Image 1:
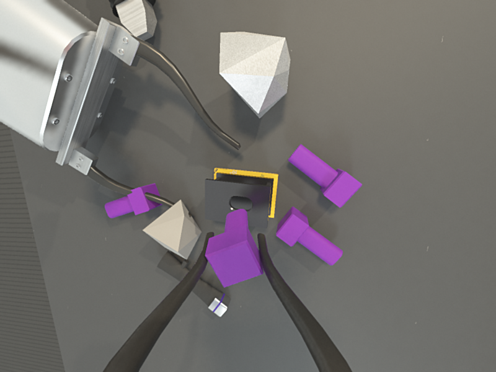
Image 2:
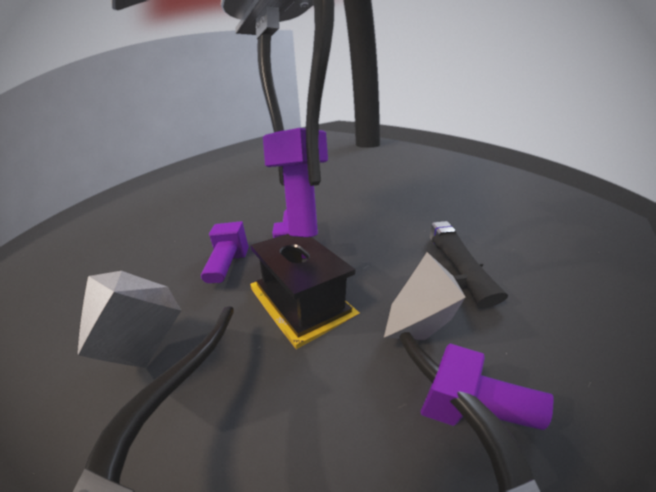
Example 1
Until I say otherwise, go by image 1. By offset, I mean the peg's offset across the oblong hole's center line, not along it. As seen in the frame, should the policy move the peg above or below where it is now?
Above
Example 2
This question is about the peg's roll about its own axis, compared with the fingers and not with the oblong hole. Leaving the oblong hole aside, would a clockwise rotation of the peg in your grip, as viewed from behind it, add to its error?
No
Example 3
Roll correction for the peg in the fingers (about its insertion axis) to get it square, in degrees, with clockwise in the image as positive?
25°
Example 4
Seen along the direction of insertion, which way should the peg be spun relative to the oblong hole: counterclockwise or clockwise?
It should be spun clockwise.
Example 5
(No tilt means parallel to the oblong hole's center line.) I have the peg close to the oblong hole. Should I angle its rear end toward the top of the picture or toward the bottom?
Top
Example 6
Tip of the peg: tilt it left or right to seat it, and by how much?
Right by 14°
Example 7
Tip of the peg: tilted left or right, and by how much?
Left by 14°
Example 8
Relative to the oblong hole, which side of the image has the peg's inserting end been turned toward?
Left
